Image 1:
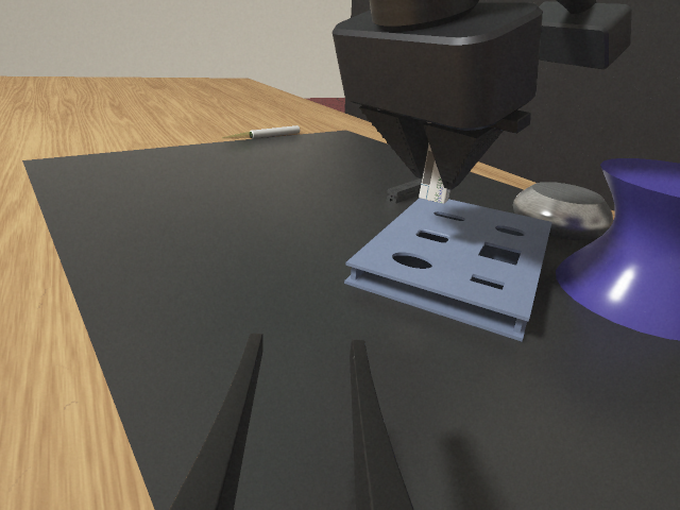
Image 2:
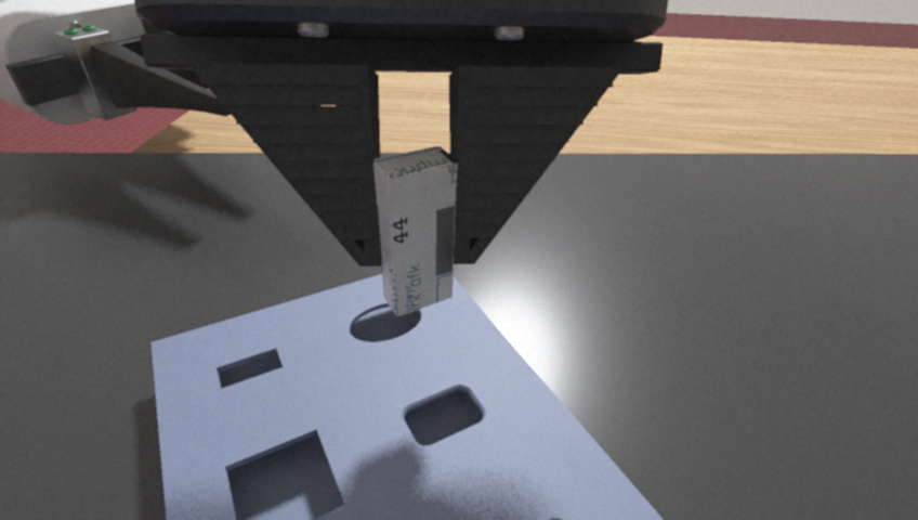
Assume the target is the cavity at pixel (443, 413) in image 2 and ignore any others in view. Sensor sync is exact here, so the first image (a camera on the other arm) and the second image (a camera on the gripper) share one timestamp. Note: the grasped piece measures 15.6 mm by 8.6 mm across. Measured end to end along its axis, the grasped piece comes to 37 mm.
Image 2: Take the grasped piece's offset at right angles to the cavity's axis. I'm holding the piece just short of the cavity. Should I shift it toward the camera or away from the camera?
I should shift it toward the camera.
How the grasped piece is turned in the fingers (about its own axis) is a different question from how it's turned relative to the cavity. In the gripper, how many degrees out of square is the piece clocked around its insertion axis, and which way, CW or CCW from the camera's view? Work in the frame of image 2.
25° CCW
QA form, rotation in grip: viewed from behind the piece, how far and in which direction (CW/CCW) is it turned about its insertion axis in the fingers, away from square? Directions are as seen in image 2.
25° CCW
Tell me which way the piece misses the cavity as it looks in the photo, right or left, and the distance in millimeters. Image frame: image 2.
Left, 6.5 millimeters
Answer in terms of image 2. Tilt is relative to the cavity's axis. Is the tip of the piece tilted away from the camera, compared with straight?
Yes
